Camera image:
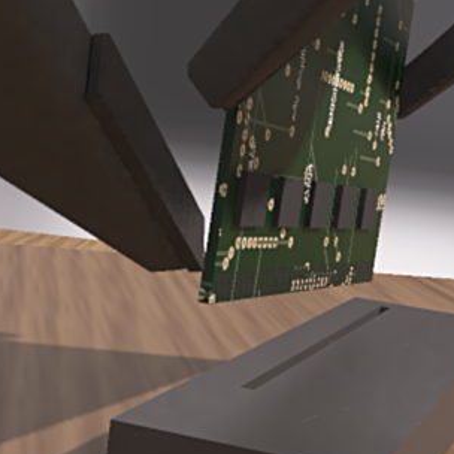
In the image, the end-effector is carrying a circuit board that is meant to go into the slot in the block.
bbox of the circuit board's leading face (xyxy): [202, 280, 369, 303]
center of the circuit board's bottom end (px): (302, 290)
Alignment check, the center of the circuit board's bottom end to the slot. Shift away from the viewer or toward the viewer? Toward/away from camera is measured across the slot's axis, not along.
away
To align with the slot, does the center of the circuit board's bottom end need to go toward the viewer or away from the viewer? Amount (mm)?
away, 11 mm
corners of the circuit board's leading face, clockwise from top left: (202, 301), (361, 280), (369, 282), (214, 303)
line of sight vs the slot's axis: 78°
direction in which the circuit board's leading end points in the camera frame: [-0.15, 0.99, 0.00]
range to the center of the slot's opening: 19.4 cm
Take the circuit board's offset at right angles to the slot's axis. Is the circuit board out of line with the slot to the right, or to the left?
left
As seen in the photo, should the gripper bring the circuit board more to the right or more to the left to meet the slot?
It should bring it more to the right.
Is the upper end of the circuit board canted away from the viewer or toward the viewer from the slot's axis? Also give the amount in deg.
away, 4°
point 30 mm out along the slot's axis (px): (351, 159)
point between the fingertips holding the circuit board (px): (315, 102)
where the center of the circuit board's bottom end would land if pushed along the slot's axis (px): (295, 350)
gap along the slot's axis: 10 mm
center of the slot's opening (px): (329, 339)
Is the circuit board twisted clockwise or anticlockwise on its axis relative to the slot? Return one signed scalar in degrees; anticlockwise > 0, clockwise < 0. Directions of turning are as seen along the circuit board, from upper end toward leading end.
-1
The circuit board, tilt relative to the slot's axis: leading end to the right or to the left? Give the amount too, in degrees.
left, 2°
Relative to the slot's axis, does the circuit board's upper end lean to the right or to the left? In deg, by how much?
right, 2°
